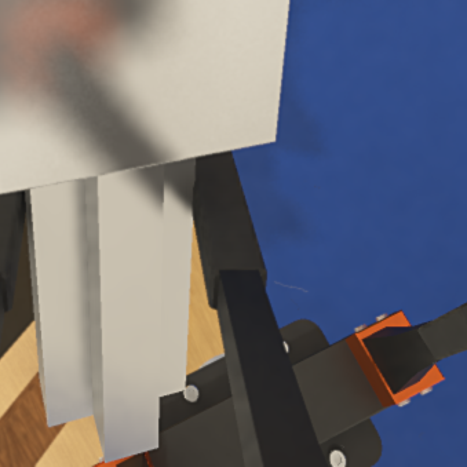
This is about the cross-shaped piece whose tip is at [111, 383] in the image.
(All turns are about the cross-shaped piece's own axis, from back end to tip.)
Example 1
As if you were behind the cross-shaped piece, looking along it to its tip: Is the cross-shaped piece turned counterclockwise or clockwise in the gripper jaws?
Counterclockwise
